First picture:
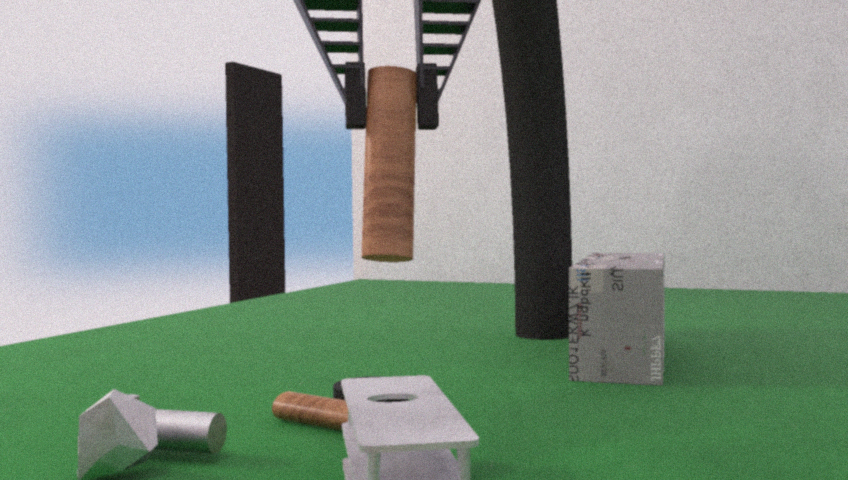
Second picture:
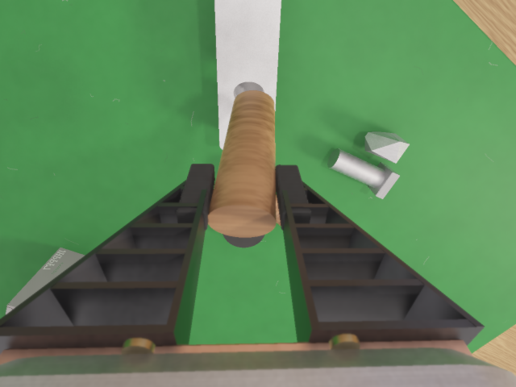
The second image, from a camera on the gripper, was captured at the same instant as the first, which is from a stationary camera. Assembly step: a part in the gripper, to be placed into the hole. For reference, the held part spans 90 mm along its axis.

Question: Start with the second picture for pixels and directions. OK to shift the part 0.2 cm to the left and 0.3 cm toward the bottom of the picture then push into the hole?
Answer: Not yet. Swing the part's rear end 4° to the right and 15° toward the top of the picture, pivoting on its tip. Then make that move, and guide it straight in.
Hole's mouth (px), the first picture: (393, 397)
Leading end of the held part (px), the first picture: (387, 258)
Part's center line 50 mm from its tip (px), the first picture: (390, 152)
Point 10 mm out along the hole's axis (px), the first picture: (392, 376)
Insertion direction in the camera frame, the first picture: [0.01, 1.00, 0.04]
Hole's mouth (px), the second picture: (249, 93)
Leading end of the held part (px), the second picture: (254, 104)
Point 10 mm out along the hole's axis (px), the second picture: (249, 95)
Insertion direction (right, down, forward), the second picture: [-0.04, -0.46, 0.89]
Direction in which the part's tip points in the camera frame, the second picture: [0.03, -0.68, 0.74]
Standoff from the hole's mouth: 6.4 cm
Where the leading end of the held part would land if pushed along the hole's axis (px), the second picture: (252, 89)
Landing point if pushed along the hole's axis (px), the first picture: (388, 399)
